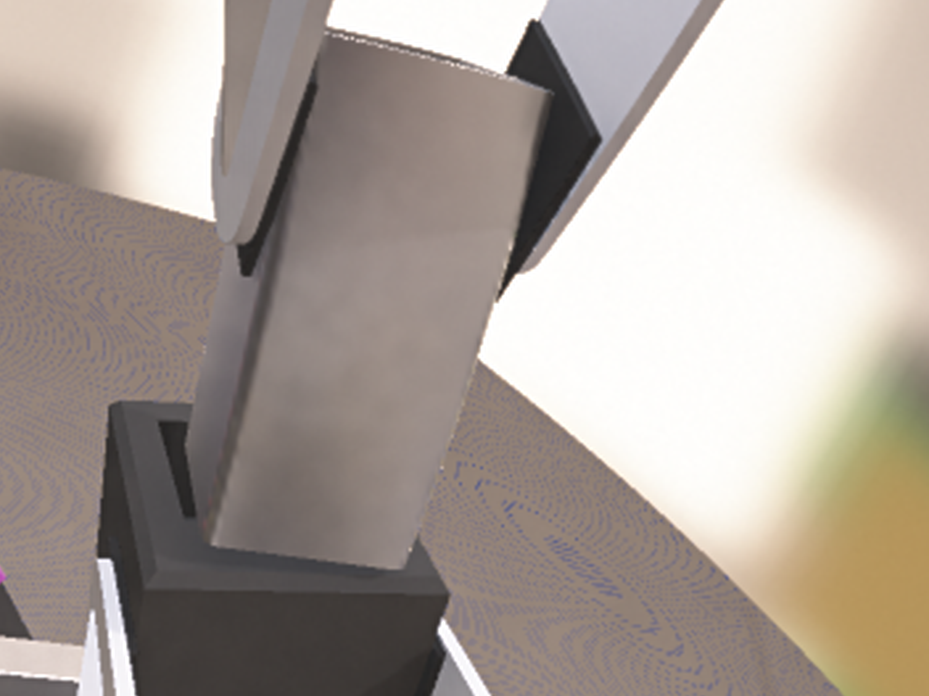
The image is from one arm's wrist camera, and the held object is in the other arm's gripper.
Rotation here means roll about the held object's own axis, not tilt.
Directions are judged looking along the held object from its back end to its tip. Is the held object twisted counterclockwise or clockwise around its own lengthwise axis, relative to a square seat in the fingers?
Clockwise
